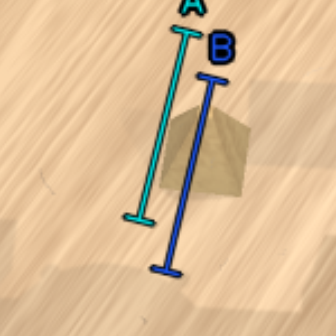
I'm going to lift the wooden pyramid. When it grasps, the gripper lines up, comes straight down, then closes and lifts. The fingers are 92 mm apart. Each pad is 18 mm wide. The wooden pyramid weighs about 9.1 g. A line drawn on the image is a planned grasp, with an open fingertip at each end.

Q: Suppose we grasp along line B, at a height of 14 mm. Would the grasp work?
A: Yes.
